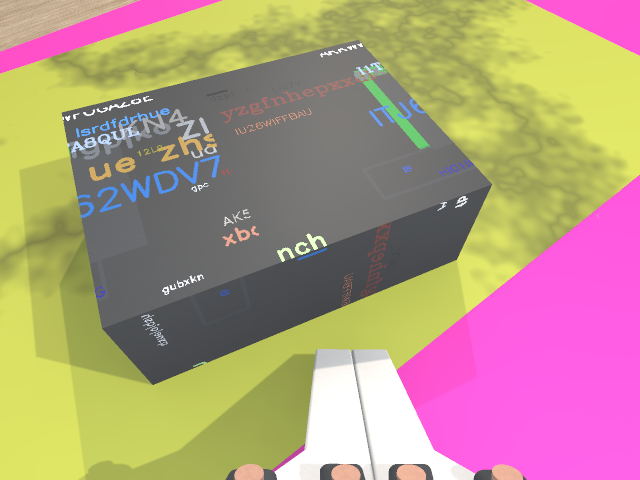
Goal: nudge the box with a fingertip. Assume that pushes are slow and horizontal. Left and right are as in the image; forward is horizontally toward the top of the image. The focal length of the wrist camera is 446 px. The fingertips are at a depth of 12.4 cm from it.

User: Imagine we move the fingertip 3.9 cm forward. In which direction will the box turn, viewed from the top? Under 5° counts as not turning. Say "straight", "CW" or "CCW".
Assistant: CCW

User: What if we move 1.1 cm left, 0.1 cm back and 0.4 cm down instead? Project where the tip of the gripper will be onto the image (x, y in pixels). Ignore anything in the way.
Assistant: [311, 373]

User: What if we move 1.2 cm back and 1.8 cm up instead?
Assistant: [357, 388]
